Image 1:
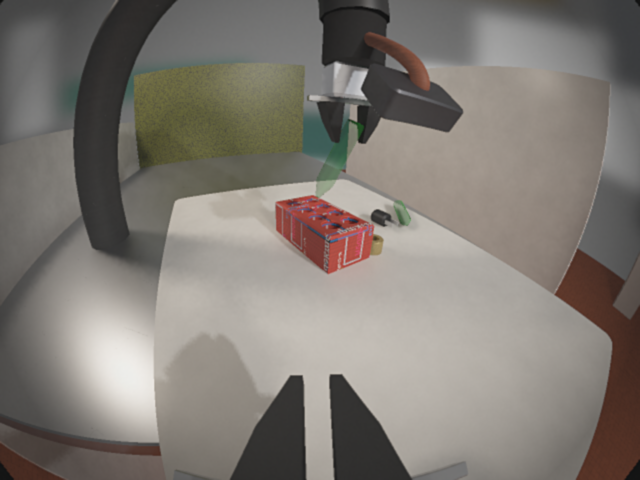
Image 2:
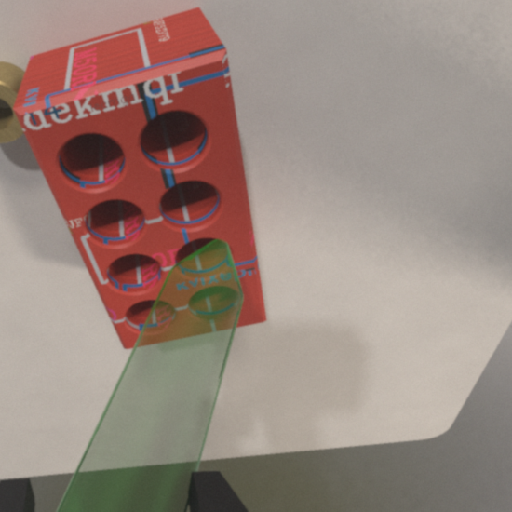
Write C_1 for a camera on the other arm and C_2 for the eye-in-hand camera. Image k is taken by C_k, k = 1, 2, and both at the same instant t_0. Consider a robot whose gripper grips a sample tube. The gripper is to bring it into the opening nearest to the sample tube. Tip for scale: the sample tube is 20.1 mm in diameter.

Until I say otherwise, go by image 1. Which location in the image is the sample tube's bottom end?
[317, 197]
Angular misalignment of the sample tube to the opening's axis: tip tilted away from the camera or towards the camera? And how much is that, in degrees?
towards, 8 deg
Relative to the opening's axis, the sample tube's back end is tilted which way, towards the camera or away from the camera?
away
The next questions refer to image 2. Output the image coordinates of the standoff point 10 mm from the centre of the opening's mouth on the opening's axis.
[195, 226]
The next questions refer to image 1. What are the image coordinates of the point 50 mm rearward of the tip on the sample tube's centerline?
[338, 157]
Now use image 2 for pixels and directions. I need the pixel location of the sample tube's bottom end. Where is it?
[220, 245]
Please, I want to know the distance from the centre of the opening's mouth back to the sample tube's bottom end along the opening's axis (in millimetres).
26.7 mm
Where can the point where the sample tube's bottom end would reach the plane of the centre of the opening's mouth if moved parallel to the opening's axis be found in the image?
[203, 190]
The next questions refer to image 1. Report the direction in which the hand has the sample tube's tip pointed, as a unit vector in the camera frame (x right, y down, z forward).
[-0.45, 0.85, 0.28]
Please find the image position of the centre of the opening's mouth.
[317, 216]
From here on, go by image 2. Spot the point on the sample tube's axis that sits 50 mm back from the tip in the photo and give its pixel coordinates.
[164, 398]
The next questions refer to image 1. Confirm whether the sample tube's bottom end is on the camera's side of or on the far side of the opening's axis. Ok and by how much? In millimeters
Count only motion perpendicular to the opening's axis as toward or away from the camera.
camera's side, 8.0 mm
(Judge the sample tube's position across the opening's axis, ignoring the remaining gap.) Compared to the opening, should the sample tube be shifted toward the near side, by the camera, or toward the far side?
Toward the far side, 8.0 mm.
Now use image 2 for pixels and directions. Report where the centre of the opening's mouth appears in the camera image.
[190, 207]
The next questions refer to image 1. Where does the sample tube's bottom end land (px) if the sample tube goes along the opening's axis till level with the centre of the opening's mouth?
[316, 218]
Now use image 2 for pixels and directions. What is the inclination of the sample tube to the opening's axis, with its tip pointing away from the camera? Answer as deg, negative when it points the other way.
9
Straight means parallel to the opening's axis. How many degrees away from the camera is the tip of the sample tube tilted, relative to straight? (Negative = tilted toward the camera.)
9°
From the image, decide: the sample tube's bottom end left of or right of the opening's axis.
right
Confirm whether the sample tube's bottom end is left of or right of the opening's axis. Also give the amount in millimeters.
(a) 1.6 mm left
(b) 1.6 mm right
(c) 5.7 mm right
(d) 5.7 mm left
c
